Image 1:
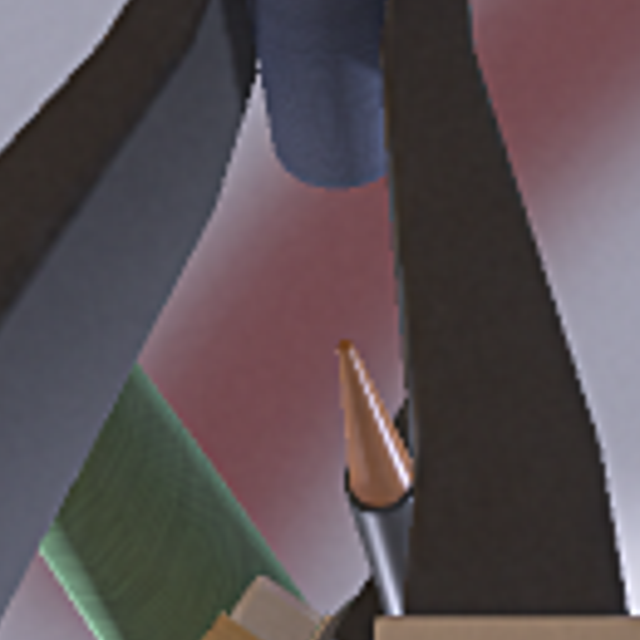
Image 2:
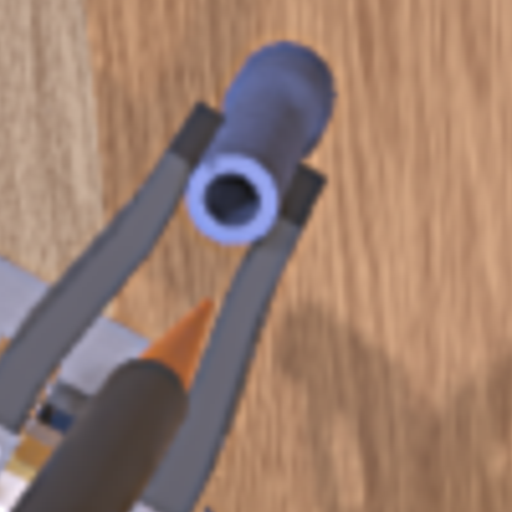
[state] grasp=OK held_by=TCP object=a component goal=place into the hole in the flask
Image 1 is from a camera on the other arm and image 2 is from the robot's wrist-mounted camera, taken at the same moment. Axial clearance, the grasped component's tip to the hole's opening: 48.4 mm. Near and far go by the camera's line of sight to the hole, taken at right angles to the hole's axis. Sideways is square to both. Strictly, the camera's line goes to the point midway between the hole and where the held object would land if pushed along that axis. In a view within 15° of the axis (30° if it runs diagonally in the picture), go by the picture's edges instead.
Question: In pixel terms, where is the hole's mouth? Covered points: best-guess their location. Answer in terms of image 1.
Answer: [344, 131]

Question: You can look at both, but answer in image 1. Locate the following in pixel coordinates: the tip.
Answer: [345, 345]

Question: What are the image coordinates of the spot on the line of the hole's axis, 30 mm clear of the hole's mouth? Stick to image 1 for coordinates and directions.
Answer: [363, 276]

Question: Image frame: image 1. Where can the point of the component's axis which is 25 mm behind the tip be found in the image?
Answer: [368, 429]

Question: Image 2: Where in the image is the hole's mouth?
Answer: [231, 200]

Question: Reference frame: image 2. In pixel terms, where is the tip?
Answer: [208, 304]

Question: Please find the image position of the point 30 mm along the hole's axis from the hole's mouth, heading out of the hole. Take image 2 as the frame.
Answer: [203, 256]

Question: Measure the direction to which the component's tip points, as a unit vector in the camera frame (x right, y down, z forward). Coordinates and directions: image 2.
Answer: [0.19, -0.45, 0.87]

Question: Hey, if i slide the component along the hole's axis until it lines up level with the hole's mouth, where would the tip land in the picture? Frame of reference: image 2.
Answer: [253, 207]

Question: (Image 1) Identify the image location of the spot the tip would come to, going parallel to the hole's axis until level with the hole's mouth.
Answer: [311, 125]

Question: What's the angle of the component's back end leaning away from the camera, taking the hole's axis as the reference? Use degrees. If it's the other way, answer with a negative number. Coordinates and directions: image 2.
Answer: -2

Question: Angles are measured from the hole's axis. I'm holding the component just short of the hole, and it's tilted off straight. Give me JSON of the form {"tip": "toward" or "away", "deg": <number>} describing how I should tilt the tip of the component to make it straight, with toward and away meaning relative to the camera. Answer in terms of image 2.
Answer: {"tip": "toward", "deg": 2}

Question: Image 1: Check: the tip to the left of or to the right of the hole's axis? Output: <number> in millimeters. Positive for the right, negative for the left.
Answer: -3.9

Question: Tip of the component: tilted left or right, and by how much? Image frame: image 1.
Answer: Left by 4°
